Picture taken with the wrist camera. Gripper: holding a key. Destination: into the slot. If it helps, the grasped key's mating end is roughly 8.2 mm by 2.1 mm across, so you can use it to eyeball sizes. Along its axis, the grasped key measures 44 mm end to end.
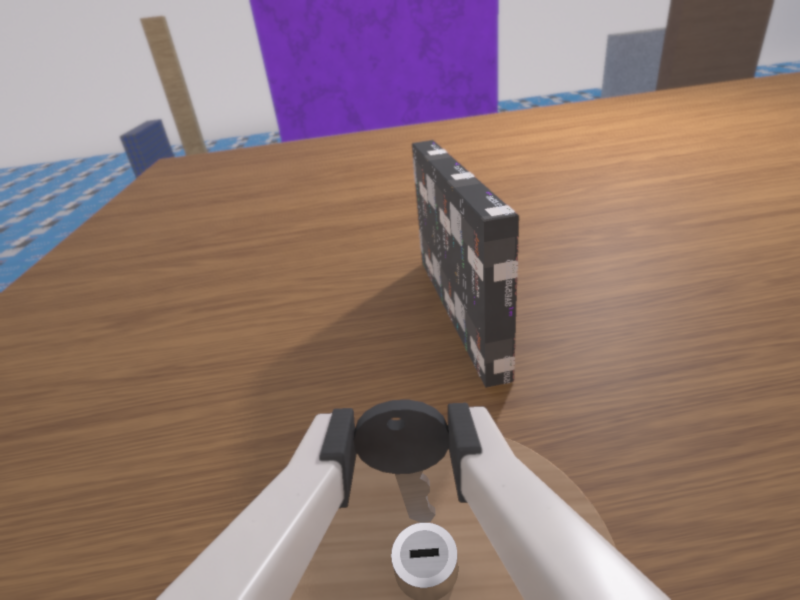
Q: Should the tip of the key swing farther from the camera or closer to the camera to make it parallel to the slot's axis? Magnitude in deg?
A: 1° closer

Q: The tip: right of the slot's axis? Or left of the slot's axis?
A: Right

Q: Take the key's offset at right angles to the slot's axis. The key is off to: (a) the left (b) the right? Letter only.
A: b

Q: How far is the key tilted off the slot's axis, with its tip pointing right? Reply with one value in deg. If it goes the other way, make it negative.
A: 6

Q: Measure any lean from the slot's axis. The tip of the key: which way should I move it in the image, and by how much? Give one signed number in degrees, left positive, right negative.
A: 6°

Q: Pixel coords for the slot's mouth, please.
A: x=424, y=553

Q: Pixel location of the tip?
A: x=425, y=519

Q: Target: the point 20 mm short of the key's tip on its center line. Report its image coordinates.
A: x=412, y=473

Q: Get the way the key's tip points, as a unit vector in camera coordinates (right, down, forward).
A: [0.20, 0.82, 0.54]

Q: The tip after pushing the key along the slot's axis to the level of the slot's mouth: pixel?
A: x=430, y=552

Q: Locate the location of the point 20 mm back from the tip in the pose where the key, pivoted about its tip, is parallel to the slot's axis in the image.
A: x=420, y=470
